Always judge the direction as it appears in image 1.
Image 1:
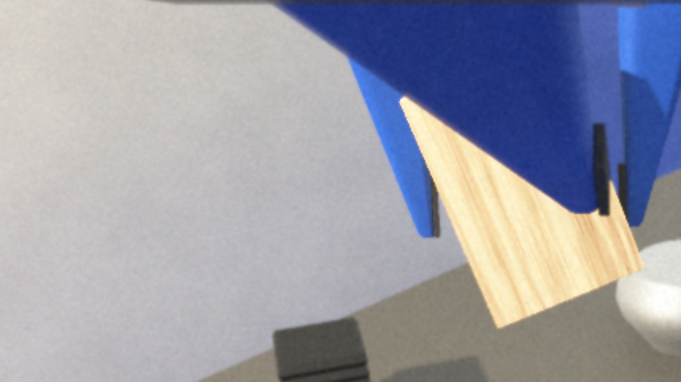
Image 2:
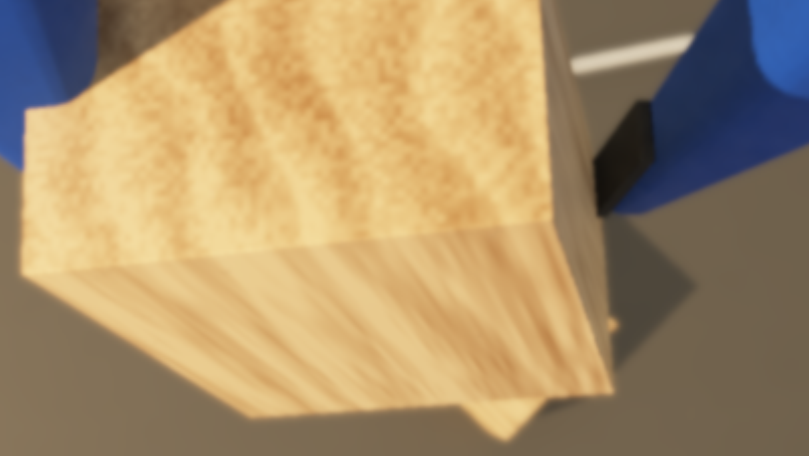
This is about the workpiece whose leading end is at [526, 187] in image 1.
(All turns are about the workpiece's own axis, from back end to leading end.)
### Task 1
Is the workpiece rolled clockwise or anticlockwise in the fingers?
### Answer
Anticlockwise
